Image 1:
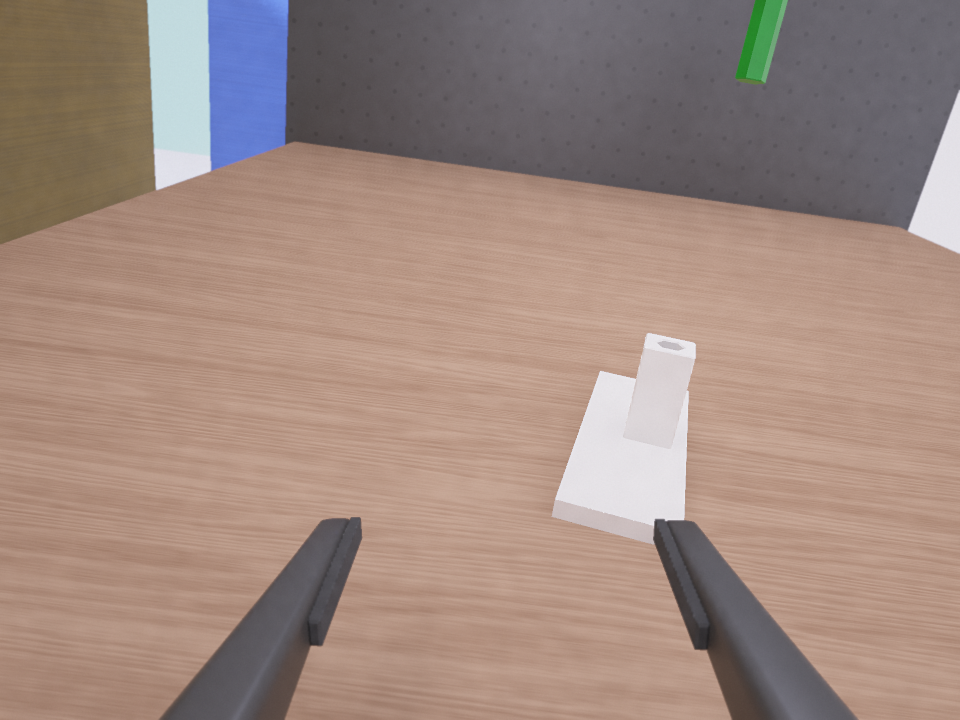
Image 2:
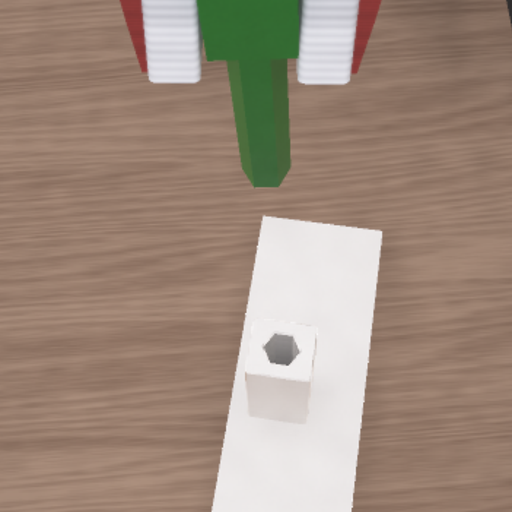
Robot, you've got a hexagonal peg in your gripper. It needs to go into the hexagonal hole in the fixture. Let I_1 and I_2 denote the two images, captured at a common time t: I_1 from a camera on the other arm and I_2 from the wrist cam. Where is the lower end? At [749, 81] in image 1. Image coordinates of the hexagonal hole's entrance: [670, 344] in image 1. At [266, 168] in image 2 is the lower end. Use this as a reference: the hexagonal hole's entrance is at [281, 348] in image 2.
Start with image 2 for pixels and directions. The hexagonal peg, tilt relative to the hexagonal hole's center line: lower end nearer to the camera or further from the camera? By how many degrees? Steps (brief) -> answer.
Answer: If it were straight, the hexagonal peg would be seen about 32° from end-on
It's seen about 25° from end-on
Its upper end leans 32 - 25 = 7° nearer to the camera, so its lower end points further from the camera
So: Further, 7°
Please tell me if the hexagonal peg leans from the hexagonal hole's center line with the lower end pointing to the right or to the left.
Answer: Right
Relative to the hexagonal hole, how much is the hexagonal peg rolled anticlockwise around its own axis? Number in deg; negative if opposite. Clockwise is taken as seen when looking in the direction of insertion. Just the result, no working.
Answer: 9
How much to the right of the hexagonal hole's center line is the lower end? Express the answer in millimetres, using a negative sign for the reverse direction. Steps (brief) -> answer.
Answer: Lower end at [266, 168], hexagonal hole at [281, 348]
Gap along the axis ≈ 86.3 mm
Pushed straight in, it lands at [267, 346]
Its miss has a component of 14.1 px to the left
Scale that way ≈ 3.84 px/mm
Offset = 14.1 / 3.84 = 3.7 mm
So: -3.7
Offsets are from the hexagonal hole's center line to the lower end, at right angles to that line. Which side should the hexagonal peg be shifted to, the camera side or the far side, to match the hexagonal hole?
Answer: The camera side, 0.7 mm.
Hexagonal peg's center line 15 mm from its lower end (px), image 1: [764, 27]
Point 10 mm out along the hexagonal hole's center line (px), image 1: [677, 317]
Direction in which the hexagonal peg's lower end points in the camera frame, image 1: [-0.18, 0.95, 0.27]
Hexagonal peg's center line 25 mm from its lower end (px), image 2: [260, 102]
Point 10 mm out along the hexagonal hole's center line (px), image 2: [282, 333]
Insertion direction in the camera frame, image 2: [0.05, 0.46, 0.89]
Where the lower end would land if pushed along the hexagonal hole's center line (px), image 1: [681, 347]
